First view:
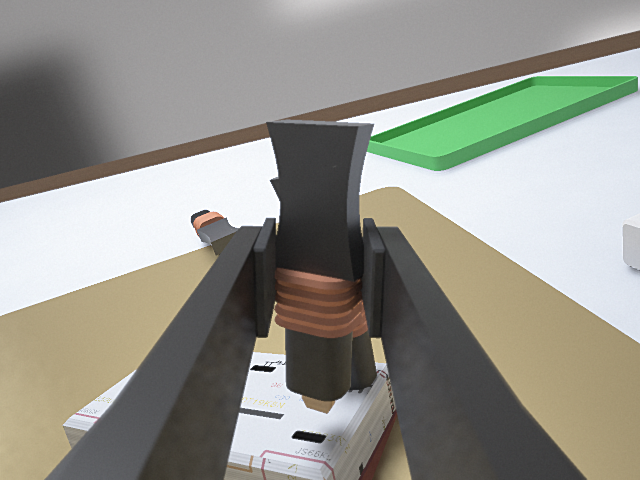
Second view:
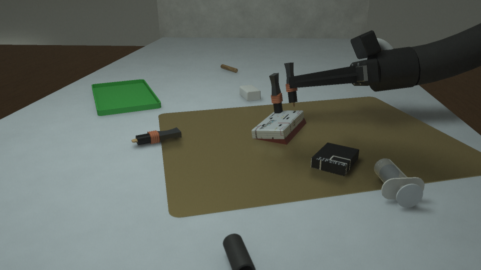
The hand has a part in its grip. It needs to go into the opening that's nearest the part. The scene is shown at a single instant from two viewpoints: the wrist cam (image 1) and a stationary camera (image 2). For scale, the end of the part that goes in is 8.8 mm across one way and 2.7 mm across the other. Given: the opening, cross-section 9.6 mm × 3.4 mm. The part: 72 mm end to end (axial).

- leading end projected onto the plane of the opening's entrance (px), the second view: (294, 111)
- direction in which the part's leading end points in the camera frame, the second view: [0.13, 0.98, 0.13]
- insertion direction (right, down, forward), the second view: [0.15, 0.94, 0.32]
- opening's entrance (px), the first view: (308, 436)
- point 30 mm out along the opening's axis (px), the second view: (292, 94)
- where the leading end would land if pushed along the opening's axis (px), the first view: (323, 434)

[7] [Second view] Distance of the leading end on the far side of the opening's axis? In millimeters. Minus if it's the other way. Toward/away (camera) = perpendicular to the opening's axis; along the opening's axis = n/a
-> 4

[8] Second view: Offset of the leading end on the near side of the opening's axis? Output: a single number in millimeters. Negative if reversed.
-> -4
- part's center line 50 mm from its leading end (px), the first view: (319, 222)
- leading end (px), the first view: (318, 408)
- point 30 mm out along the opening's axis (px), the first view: (285, 335)
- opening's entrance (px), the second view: (294, 112)
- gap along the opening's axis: 8 mm

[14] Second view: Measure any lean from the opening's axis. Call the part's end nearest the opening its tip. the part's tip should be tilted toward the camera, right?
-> no

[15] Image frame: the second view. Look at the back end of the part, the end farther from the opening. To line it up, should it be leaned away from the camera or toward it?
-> Toward it

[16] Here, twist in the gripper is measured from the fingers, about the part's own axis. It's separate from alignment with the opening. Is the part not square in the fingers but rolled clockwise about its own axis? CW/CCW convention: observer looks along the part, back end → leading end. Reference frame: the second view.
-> yes
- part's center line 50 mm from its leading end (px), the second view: (290, 76)
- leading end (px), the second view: (293, 106)
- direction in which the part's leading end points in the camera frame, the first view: [-0.01, 0.95, 0.30]
